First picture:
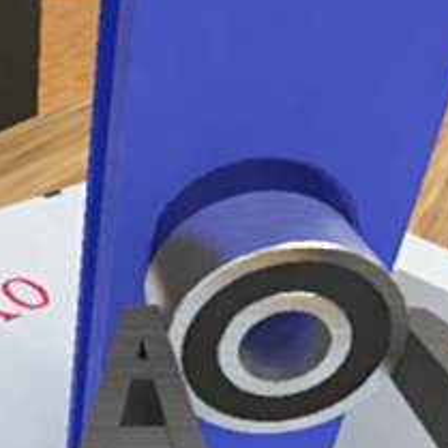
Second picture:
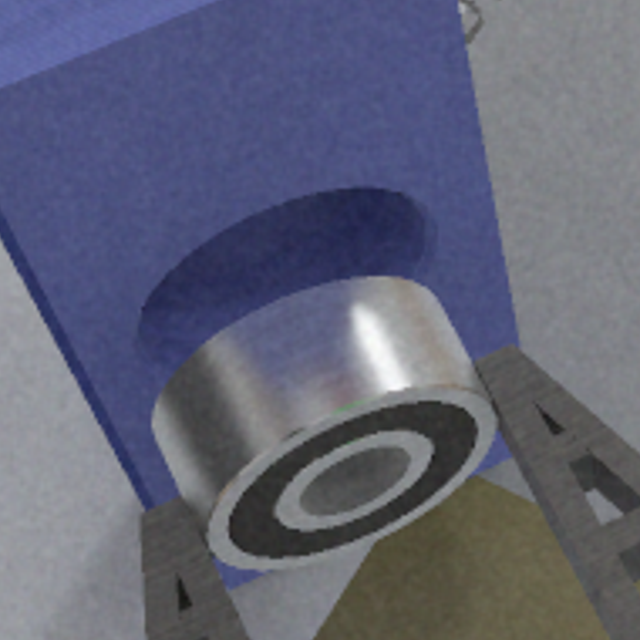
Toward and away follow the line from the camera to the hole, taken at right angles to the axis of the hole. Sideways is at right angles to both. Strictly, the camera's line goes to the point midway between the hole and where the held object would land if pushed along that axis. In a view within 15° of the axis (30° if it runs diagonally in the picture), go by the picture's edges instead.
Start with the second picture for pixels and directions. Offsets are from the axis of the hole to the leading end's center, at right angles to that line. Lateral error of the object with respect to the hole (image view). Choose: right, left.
Left
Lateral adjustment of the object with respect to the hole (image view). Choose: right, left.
Right
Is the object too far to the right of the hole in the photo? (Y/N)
N
